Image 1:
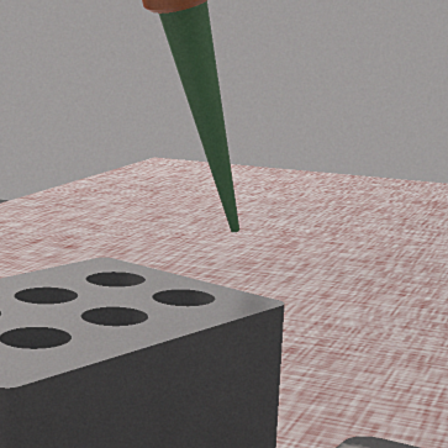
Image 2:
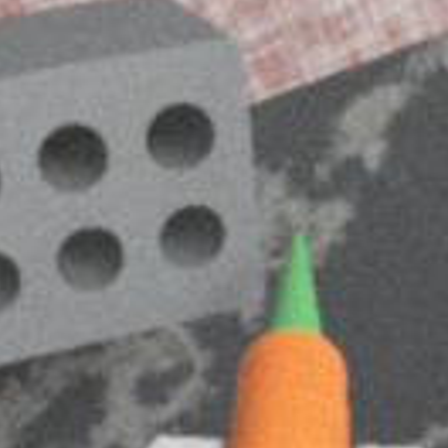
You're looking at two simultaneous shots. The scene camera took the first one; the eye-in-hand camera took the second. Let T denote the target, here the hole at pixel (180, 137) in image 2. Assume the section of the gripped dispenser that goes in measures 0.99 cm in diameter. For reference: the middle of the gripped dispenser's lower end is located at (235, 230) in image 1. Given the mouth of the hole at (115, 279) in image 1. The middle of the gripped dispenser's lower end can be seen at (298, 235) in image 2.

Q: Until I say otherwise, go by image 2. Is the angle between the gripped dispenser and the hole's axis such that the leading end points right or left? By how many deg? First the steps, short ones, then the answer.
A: Leading end at (298, 235)
50 mm back along its center line: (292, 371)
If it were straight, that would be at (414, 364)
The difference has a component of 116.2 px left
At about 6.66 px/mm, that's 116.2 / 6.66 = 17.4 mm
Its rear end leans asin(17.4 / 50) = 20° that way, so its leading end points right
=> Right, 20 degrees
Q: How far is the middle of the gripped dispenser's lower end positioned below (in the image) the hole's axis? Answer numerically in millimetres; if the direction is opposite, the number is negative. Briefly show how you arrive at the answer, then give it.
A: Leading end at (298, 235), hole at (180, 137)
Gap along the axis ≈ 11.6 mm
Pushed straight in, it lands at (278, 213)
Its miss has a component of 88.1 px toward the bottom of the picture
Scale that way ≈ 5.02 px/mm
Offset = 88.1 / 5.02 = 17.5 mm
=> 17.5
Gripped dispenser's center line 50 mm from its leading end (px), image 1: (182, 4)
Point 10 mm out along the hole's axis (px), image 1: (116, 234)
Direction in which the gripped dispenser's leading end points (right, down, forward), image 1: [0.24, 0.85, 0.47]
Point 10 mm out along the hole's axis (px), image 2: (193, 153)
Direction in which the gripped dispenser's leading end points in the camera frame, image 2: [0.02, -0.47, 0.88]
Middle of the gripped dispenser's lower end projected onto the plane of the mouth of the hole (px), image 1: (233, 282)
